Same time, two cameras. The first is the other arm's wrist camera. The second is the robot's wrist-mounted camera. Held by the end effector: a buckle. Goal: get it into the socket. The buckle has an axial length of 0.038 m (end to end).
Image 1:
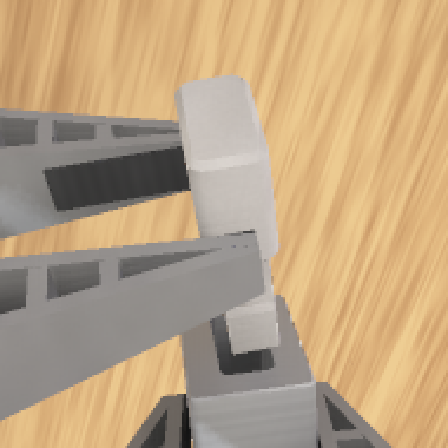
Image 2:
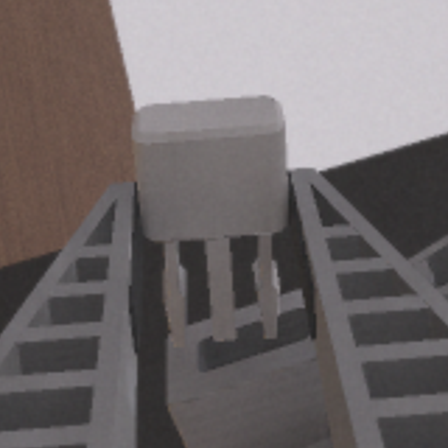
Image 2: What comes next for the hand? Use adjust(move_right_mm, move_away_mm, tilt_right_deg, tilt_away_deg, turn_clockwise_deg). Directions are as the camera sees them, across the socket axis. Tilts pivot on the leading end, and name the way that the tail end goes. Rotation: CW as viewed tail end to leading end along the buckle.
adjust(3.4, -2.6, -14, 8, -1)
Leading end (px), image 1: (248, 314)
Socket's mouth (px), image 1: (240, 341)
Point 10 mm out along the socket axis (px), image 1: (236, 286)
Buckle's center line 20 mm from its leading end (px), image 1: (234, 220)
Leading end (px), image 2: (224, 326)
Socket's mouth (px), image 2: (252, 339)
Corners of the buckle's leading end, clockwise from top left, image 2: (173, 314), (272, 306), (276, 338), (173, 347)
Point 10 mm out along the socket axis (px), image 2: (231, 288)
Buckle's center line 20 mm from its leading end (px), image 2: (215, 221)
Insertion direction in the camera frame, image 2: [0.33, 0.89, 0.32]
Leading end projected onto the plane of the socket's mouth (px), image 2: (229, 339)
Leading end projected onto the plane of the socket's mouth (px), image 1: (249, 328)
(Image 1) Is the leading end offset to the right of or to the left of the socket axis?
Right
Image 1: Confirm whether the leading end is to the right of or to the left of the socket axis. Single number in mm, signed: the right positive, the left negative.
1.6
